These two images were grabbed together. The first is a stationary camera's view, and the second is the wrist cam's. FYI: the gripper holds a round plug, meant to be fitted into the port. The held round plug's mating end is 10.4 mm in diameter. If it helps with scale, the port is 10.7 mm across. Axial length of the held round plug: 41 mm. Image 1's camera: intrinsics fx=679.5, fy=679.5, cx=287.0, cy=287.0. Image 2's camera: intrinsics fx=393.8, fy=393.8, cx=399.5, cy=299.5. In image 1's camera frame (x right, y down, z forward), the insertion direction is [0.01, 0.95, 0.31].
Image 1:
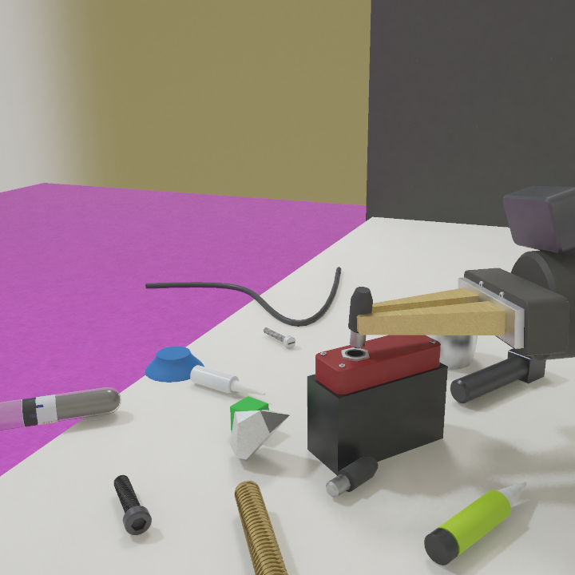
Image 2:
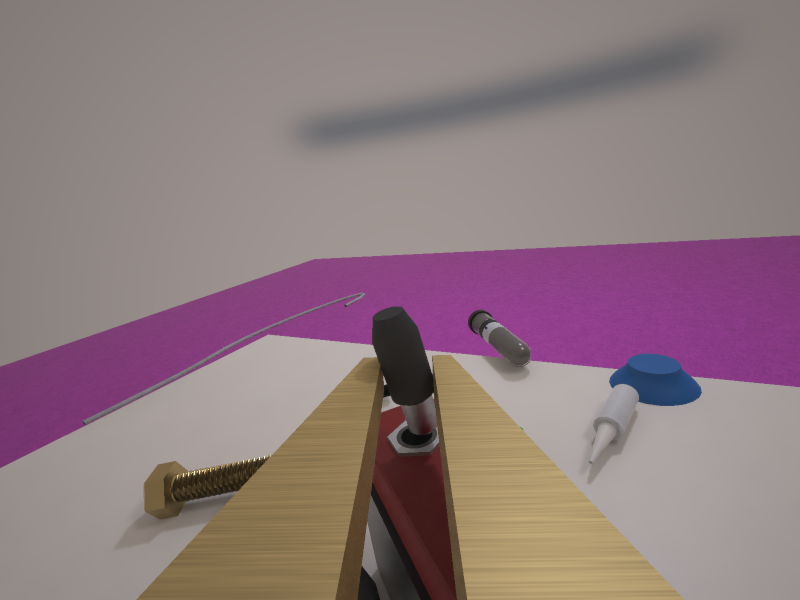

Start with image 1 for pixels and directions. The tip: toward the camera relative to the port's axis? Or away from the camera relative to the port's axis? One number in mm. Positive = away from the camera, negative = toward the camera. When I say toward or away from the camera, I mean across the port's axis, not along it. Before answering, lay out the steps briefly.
Image 1: tip at [357, 345], port at [355, 353]
Image 2: tip at [425, 427], port at [416, 435]
Let g be the gap along the axis, d the offset away from image 1's camera, and s the offset to the right in image 1
s ≈ 1.2 mm
In image 1 it looks 5.0 mm out along the axis: 0.92 g + 0.4 d = 5.0
In image 2 it looks 3.2 mm across the axis (right is positive): 0.96 d - 0.29 s = 3.2
Solving: g = 3.8 mm, d = 3.7 mm
Answer: 3.7
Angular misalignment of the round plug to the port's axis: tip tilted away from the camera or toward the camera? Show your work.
Tip at [357, 345]
30 mm back along its center line: [361, 305]
If it were straight, that would be at [358, 303]
The difference has a component of 1.9 px toward the camera
At about 0.52 px/mm, that's 1.9 / 0.52 = 3.7 mm
Its upper end leans asin(3.7 / 30) = 7° that way, so its tip points away from the camera
Answer: away
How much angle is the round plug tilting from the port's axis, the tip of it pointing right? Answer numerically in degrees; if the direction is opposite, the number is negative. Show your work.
Tip at [357, 345]
30 mm back along its center line: [361, 305]
If it were straight, that would be at [358, 303]
The difference has a component of 3.2 px right
At about 1.56 px/mm, that's 3.2 / 1.56 = 2.1 mm
Its upper end leans asin(2.1 / 30) = 4° that way, so its tip points left
Answer: -4
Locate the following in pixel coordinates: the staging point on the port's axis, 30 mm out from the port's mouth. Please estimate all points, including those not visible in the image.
[356, 310]
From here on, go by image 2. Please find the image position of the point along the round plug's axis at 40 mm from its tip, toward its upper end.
[389, 317]
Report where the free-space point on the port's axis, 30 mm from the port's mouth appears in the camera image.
[403, 352]
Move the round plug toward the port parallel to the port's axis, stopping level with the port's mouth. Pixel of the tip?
[427, 437]
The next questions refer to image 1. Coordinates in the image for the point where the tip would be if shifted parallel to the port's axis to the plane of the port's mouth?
[357, 351]
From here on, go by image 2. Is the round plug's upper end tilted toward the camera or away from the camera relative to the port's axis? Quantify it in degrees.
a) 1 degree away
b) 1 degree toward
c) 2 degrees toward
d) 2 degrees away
c
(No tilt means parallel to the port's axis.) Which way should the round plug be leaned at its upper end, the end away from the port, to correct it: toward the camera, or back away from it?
Back away from it
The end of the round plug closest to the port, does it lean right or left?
It leans right.
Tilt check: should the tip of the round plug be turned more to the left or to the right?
left
